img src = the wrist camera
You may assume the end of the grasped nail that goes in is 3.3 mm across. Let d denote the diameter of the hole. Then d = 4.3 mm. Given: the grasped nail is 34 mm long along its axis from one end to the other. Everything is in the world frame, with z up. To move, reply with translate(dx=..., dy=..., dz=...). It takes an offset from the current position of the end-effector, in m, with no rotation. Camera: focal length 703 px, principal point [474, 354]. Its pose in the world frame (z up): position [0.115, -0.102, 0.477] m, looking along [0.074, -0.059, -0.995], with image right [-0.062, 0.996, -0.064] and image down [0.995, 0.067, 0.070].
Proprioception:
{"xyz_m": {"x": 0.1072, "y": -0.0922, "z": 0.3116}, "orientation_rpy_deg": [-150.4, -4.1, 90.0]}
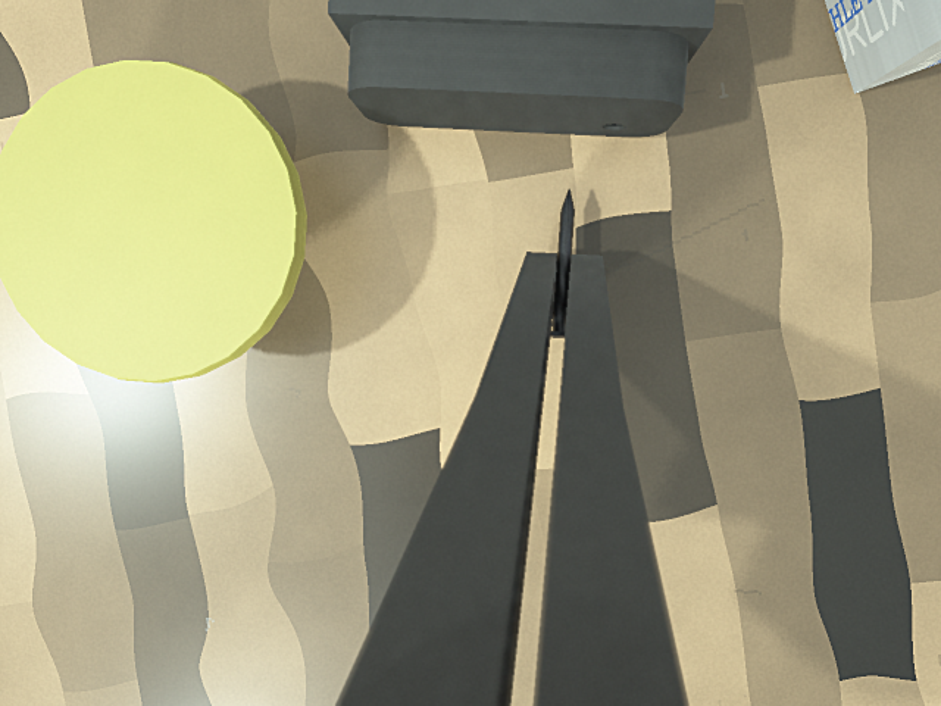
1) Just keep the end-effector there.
translate(dx=0.0000, dy=0.0000, dz=0.0000)
